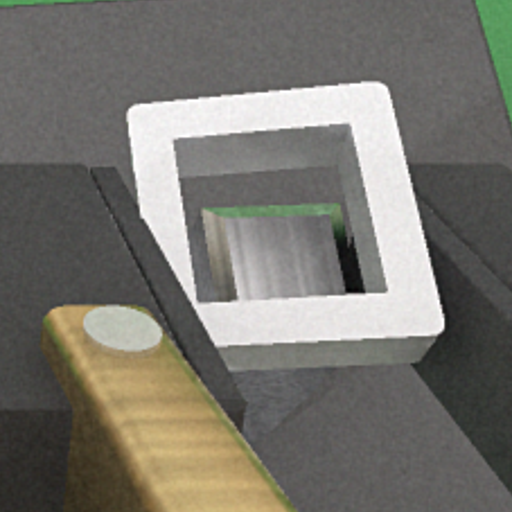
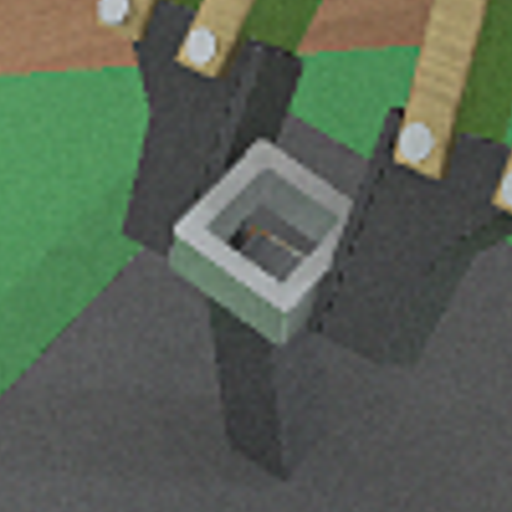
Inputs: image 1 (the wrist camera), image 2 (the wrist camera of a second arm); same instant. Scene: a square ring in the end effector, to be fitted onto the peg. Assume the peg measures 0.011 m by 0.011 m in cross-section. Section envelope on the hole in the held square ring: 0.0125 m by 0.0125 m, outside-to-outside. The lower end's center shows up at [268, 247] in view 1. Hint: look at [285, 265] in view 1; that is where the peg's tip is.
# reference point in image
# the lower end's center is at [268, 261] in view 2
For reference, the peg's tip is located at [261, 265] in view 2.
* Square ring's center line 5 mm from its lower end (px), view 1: [271, 228]
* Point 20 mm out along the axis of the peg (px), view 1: [348, 174]
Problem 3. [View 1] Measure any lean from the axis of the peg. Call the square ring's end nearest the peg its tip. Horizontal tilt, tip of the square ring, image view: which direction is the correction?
Left
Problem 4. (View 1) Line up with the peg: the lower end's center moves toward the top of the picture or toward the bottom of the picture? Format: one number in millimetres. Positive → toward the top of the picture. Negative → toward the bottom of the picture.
-0.5
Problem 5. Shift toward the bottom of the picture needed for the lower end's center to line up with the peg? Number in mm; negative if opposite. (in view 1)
0.5
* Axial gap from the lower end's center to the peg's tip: 3.2 mm
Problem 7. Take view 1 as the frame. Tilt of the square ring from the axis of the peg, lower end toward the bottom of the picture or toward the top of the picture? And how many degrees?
1 degree up
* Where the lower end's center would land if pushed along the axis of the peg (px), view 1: [260, 260]
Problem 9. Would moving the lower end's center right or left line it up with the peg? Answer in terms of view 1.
Right
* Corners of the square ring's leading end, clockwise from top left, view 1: [129, 146], [371, 125], [426, 363], [160, 375]
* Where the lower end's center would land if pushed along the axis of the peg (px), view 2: [270, 275]
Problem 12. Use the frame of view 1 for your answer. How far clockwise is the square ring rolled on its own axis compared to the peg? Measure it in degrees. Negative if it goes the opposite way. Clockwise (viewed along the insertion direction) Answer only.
0
